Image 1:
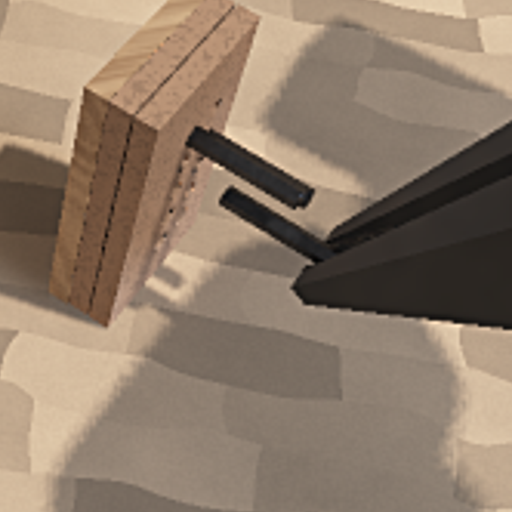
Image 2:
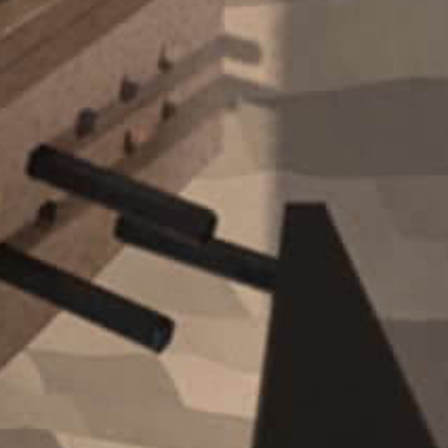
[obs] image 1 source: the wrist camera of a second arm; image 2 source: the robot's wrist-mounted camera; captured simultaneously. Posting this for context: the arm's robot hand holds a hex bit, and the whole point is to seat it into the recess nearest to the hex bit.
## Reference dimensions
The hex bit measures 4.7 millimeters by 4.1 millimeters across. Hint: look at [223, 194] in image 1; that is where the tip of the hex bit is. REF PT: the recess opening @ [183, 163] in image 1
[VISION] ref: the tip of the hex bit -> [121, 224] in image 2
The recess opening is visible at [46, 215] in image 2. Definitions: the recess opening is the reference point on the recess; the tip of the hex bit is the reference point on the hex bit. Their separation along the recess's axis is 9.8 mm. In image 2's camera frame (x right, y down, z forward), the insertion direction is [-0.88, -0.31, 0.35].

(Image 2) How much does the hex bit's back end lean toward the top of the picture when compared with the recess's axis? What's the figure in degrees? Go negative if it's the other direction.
+3
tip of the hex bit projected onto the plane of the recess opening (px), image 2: [59, 198]
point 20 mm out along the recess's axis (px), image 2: [178, 271]
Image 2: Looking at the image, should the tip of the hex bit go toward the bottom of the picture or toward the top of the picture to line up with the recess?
down
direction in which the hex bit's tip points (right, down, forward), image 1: [-0.81, -0.51, 0.30]
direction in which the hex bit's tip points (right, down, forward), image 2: [-0.90, -0.26, 0.34]
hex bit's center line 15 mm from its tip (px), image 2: [226, 260]
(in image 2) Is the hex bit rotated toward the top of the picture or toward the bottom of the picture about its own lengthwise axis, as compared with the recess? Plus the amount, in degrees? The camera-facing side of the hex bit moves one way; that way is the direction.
0°
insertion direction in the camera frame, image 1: [-0.79, -0.50, 0.35]
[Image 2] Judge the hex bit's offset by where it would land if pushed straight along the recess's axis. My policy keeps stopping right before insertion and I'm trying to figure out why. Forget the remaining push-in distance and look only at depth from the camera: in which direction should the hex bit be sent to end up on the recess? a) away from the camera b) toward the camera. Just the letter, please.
b
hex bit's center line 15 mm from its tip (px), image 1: [288, 233]
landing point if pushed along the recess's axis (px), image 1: [183, 169]
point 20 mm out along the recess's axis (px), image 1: [268, 215]
